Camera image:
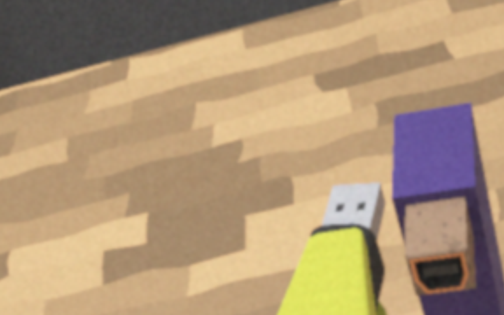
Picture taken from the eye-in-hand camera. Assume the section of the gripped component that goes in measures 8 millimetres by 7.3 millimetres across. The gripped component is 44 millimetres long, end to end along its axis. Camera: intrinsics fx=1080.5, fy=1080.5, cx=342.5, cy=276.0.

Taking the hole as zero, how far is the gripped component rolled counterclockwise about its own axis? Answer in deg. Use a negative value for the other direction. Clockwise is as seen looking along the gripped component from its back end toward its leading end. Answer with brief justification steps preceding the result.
Across its leading end, its midline runs from [338, 200] to [385, 198]
Matched to the hole, that would run from [338, 200] to [385, 198]
So it's rolled about 0°
=> 0
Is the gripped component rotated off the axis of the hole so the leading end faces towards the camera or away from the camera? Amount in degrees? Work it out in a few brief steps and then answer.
If it were straight, the gripped component would be seen about 41° from end-on
It's seen about 44° from end-on
Its back end leans 44 - 41 = 3° away from the camera, so its leading end points towards the camera
=> Towards, 3 degrees
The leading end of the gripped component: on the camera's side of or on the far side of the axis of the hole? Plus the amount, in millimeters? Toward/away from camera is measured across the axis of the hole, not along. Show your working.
Leading end at [361, 199], hole at [440, 273]
Gap along the axis ≈ 6.8 mm
Pushed straight in, it lands at [363, 173]
Its miss has a component of 99.0 px towards the camera
Scale that way ≈ 4.19 px/mm
Offset = 99.0 / 4.19 = 23.6 mm
=> Camera's side, 23.6 mm
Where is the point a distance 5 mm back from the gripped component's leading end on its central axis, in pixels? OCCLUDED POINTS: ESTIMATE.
[356, 220]
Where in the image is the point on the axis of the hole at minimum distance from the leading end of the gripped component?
[441, 300]
